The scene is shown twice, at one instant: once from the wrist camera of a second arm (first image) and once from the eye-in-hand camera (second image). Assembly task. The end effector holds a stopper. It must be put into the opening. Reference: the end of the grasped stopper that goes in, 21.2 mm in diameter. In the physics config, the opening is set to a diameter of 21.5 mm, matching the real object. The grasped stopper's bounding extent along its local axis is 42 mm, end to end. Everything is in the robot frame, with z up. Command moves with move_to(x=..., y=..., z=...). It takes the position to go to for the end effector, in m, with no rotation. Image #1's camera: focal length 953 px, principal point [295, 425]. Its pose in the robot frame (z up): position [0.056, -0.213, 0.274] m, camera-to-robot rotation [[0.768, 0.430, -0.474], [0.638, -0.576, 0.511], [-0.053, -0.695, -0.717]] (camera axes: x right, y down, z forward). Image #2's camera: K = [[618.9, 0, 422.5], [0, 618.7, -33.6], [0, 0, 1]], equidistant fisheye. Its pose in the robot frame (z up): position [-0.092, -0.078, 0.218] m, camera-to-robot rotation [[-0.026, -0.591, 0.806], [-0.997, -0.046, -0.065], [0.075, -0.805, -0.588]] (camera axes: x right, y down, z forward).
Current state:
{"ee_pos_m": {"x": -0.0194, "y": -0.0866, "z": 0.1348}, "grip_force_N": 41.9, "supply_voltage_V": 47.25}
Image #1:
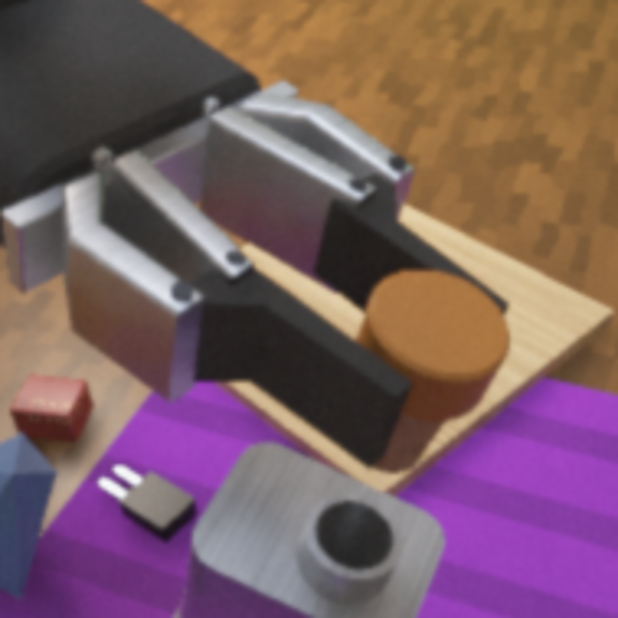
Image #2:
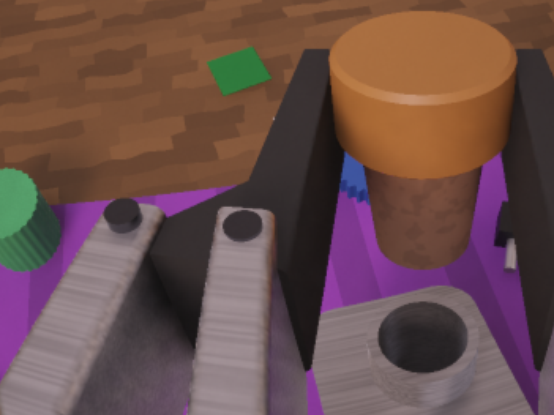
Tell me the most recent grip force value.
41.9 N

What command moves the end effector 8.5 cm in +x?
move_to(x=0.0656, y=-0.0866, z=0.1348)
